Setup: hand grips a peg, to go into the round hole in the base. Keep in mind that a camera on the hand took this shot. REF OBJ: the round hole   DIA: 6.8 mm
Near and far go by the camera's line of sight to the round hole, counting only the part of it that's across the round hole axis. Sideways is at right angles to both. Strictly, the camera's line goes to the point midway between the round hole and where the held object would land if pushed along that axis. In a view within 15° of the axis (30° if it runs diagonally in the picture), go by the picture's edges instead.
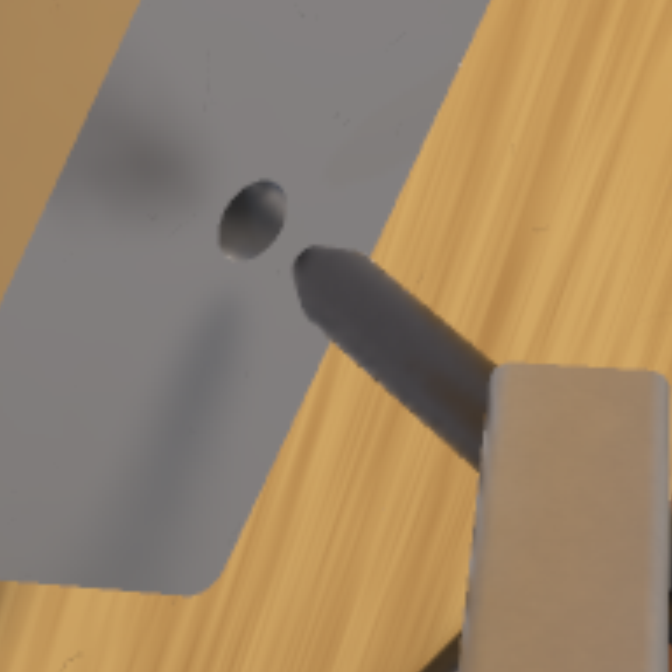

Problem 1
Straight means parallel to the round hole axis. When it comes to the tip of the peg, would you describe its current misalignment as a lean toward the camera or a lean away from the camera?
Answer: Away
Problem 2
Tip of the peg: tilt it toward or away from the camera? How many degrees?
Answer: Toward, 8°
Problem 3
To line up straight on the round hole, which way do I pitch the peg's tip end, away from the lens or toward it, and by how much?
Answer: Toward the lens, 8°
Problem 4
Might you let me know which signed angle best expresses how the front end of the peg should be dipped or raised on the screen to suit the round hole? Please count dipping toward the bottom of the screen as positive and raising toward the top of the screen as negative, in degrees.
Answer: +6°
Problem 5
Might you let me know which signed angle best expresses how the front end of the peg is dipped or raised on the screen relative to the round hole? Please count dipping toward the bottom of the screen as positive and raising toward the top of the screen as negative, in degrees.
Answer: -6°
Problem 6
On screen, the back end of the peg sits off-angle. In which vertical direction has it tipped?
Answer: Down
